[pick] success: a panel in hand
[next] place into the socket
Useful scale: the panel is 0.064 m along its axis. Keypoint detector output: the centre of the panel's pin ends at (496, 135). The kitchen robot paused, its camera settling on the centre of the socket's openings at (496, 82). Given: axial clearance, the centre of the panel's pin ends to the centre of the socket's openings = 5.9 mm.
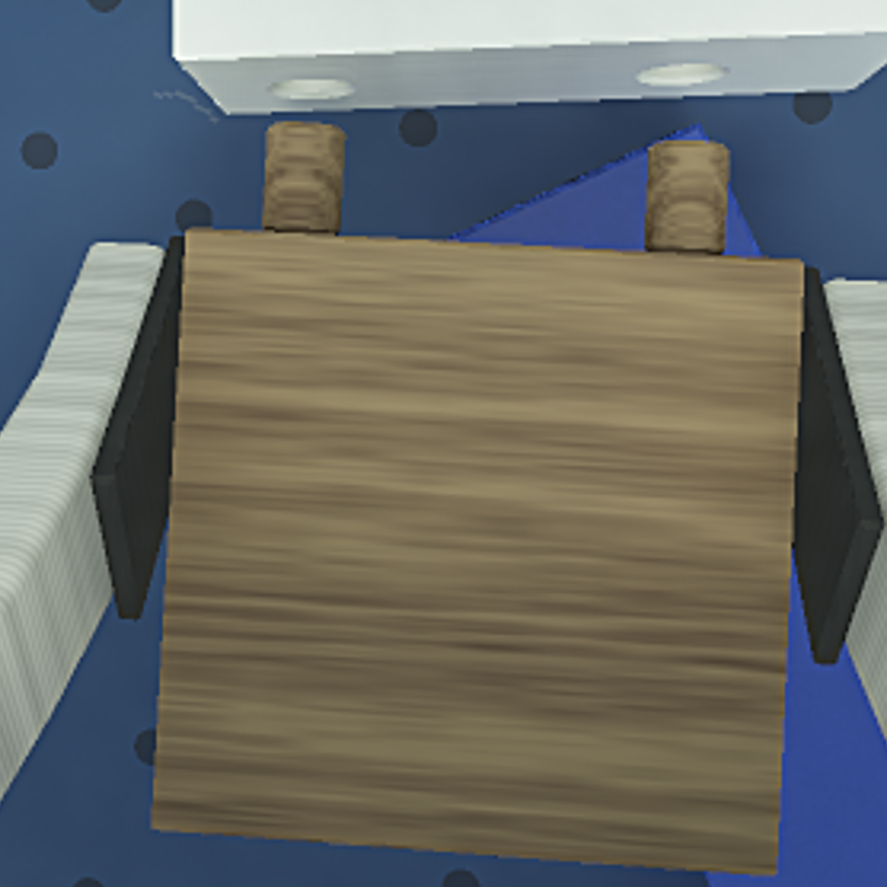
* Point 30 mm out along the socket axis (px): (507, 393)
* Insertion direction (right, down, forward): [-0.03, -1.00, 0.09]
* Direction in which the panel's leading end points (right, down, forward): [0.05, -1.00, 0.03]
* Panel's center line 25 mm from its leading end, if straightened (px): (506, 403)
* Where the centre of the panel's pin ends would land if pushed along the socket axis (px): (494, 73)
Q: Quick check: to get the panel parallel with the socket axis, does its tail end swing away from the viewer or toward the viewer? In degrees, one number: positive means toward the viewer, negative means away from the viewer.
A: 4
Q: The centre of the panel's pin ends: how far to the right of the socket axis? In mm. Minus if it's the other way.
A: -0.2
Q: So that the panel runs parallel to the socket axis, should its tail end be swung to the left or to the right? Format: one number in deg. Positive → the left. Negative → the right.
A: -5
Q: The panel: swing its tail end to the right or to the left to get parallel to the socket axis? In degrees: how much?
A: 5° right
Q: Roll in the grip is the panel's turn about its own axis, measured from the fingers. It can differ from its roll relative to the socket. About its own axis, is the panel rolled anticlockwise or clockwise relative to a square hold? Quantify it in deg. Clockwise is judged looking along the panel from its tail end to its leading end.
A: 0°
